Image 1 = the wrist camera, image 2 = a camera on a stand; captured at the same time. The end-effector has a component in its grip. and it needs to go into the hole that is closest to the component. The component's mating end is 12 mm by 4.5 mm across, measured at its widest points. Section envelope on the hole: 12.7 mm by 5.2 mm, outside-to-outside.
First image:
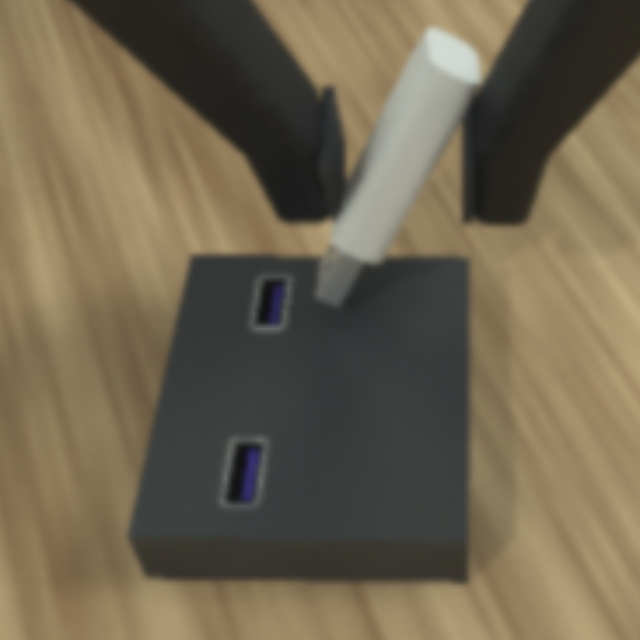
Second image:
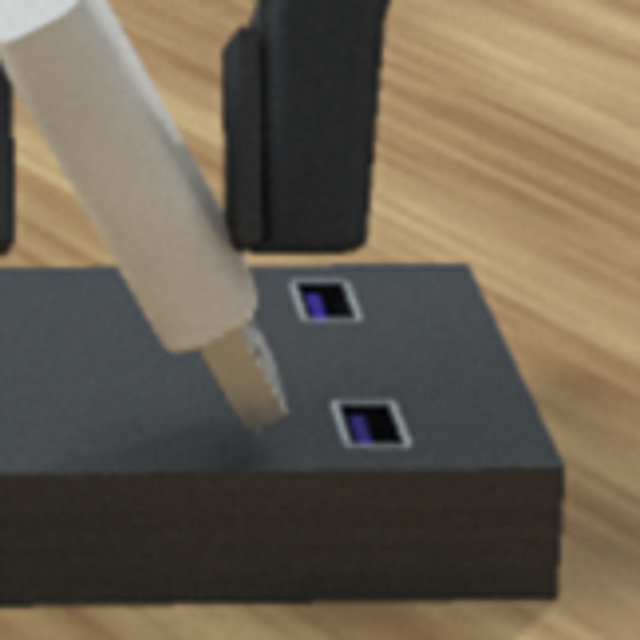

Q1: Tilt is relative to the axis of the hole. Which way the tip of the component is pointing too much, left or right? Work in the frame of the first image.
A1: It points too much to the left.

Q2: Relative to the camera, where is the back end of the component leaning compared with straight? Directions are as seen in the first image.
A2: Away from the camera

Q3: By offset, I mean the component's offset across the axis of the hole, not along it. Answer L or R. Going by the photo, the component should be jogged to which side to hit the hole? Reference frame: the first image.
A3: L
